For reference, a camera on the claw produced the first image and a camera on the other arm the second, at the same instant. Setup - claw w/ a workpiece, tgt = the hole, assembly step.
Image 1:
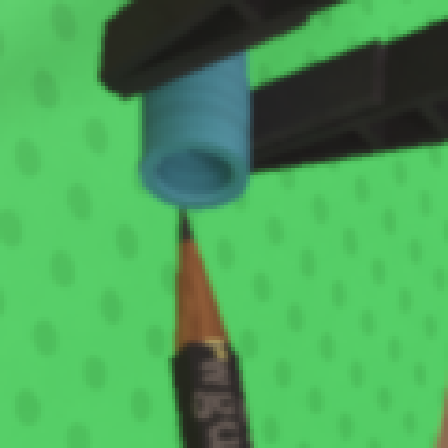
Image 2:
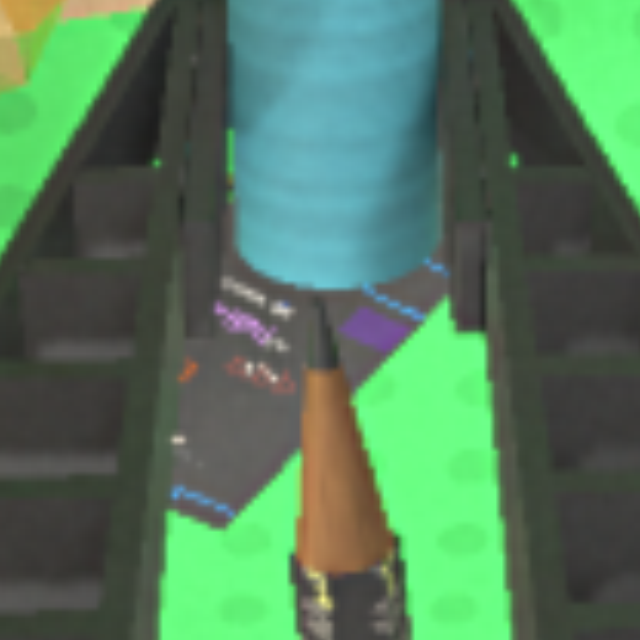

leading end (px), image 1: (182, 211)
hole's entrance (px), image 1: (194, 176)
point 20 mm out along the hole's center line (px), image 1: (195, 294)
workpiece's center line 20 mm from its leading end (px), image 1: (200, 329)
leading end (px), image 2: (316, 300)
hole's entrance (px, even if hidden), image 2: (338, 237)
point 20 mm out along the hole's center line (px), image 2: (342, 434)
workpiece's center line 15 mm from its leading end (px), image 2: (334, 454)
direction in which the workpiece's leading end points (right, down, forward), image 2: [-0.08, -0.94, -0.34]
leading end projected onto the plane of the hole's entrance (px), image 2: (314, 232)
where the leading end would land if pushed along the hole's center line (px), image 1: (182, 172)
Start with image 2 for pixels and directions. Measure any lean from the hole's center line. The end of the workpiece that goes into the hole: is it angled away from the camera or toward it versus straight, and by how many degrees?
Away from the camera, 6°
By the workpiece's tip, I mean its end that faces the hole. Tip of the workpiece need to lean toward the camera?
Yes
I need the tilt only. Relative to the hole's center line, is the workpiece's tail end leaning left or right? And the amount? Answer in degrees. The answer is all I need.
5° right
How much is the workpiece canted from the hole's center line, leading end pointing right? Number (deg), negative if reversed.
-5
